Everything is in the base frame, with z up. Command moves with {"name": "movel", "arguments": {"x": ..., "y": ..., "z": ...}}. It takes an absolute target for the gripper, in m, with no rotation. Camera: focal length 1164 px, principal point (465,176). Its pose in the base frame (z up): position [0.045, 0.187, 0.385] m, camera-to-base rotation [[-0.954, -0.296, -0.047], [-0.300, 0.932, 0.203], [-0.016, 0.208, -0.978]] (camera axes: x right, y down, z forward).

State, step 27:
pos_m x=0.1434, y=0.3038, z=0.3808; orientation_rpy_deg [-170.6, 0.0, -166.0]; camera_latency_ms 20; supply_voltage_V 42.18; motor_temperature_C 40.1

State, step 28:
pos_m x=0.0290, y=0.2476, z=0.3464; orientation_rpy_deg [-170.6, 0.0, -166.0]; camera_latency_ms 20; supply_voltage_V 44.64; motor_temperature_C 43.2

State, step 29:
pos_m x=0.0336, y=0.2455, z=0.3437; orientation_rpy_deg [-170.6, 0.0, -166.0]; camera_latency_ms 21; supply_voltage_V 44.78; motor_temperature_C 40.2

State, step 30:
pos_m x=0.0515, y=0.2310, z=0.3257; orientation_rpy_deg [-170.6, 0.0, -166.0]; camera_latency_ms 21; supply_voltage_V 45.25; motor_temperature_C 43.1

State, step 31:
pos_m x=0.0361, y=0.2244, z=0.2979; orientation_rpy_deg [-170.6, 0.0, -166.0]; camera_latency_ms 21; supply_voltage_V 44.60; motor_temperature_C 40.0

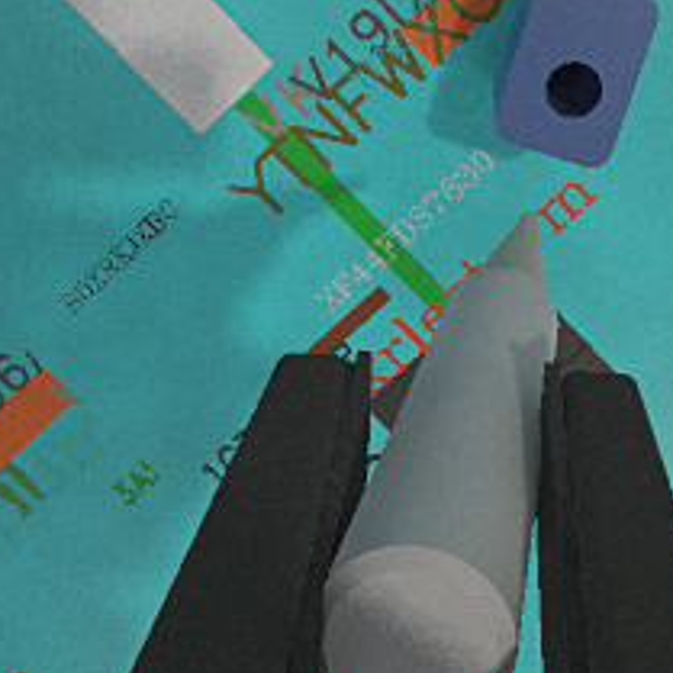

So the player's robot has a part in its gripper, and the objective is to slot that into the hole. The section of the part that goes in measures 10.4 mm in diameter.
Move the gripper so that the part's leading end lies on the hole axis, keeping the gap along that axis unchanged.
{"name": "movel", "arguments": {"x": 0.0289, "y": 0.2115, "z": 0.2979}}
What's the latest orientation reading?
[-170.6, 0.0, -166.0]
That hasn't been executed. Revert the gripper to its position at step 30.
{"name": "movel", "arguments": {"x": 0.0515, "y": 0.2310, "z": 0.3257}}
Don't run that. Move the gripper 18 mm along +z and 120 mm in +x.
{"name": "movel", "arguments": {"x": 0.1561, "y": 0.2244, "z": 0.3159}}
